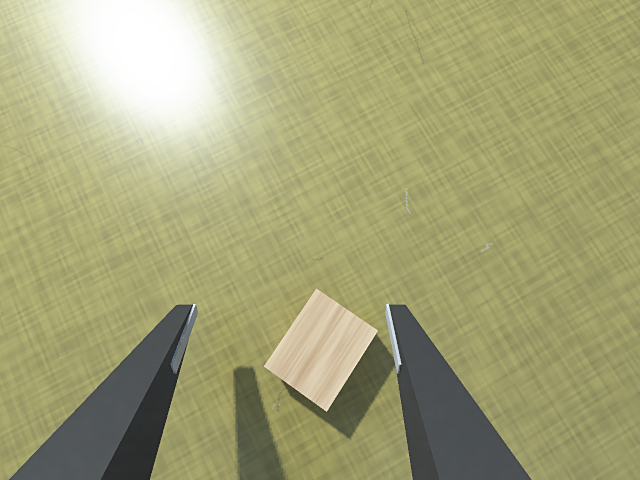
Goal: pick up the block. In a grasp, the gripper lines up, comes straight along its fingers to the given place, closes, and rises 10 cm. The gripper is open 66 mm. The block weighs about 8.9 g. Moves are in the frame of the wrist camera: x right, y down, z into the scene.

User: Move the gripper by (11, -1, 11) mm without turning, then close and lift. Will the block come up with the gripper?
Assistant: No.

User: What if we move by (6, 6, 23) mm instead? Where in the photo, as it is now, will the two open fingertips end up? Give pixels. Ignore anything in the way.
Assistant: (230, 313) and (390, 313)
